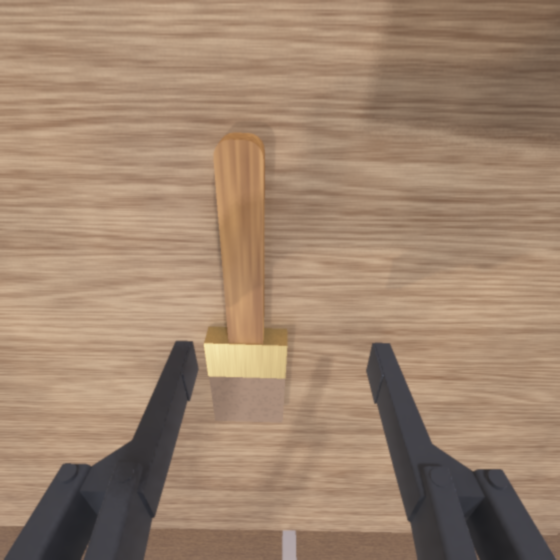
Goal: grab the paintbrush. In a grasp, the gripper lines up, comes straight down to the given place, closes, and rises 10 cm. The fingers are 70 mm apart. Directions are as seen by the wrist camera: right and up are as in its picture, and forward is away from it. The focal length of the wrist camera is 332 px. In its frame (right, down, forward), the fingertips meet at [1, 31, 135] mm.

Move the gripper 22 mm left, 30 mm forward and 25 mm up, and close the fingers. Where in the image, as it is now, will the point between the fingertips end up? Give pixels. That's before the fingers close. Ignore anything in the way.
[238, 292]

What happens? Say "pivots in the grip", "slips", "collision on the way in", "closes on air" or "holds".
holds
